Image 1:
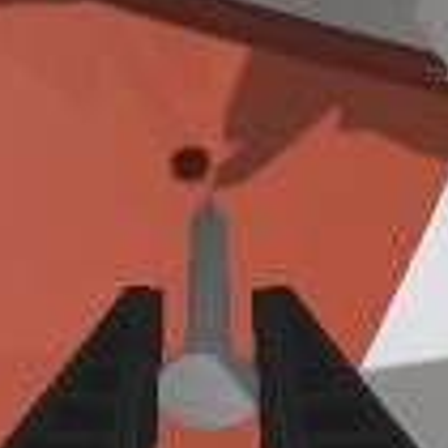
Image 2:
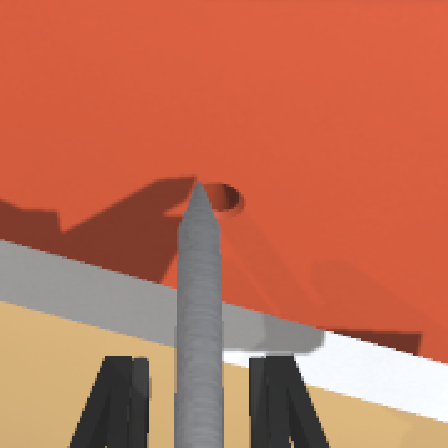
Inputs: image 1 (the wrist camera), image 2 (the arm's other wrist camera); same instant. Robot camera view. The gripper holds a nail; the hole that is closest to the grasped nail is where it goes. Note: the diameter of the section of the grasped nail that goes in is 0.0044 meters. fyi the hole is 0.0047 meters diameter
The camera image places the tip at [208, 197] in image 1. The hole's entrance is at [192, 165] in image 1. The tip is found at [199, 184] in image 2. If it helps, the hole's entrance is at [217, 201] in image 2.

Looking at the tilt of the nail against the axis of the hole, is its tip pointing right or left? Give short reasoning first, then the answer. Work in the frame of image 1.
Tip at [208, 197]
30 mm back along its center line: [208, 337]
If it were straight, that would be at [238, 334]
The difference has a component of 29.9 px left
At about 10.3 px/mm, that's 29.9 / 10.3 = 2.9 mm
Its back end leans asin(2.9 / 30) = 6° that way, so its tip points right
=> Right

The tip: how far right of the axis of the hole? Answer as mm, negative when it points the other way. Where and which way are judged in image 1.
1.2

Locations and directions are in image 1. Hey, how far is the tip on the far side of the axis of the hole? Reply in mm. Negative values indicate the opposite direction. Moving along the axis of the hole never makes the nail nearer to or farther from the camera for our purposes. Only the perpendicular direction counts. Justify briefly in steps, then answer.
Image 1: tip at [208, 197], hole at [192, 165]
Image 2: tip at [199, 184], hole at [217, 201]
Let g be the gap along the axis, d the offset away from image 1's camera, and s the offset to the right in image 1
s ≈ 1.2 mm
In image 1 it looks 4.4 mm out along the axis: 0.46 g + 0.89 d - 0.01 s = 4.4
In image 2 it looks -1.6 mm out along the axis: 0.75 g - 0.64 d + 0.16 s = -1.6
Solving: g = 1.3 mm, d = 4.3 mm
=> 4.3
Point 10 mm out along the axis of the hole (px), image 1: [199, 202]
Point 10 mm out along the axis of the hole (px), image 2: [209, 274]
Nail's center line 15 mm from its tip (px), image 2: [199, 299]
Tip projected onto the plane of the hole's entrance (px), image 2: [200, 175]
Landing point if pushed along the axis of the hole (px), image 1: [207, 192]

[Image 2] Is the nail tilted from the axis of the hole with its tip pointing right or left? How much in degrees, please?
6° left

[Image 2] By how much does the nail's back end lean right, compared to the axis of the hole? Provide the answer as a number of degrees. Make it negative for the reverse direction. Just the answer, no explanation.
6
